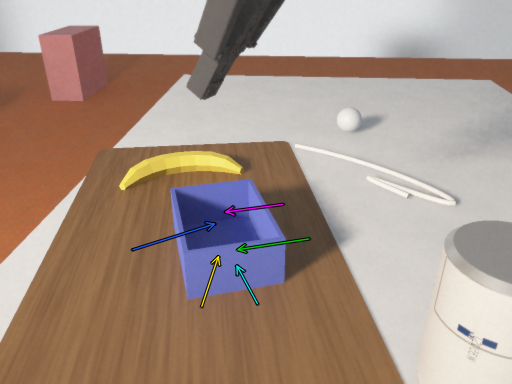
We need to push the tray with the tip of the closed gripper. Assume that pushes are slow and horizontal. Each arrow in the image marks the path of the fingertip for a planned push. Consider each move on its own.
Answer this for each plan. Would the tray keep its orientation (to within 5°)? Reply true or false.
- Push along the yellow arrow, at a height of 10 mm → true
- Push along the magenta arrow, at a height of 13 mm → false
